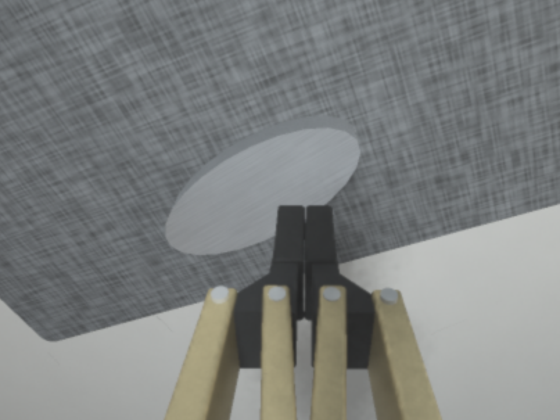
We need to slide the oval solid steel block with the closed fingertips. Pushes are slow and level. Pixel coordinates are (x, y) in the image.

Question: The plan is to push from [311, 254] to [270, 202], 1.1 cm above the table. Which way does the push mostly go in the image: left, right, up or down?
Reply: up

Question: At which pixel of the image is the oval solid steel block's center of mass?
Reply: [258, 189]

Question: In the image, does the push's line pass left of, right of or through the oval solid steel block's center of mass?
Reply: Through it

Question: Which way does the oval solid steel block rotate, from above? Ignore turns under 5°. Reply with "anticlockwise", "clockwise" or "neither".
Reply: neither
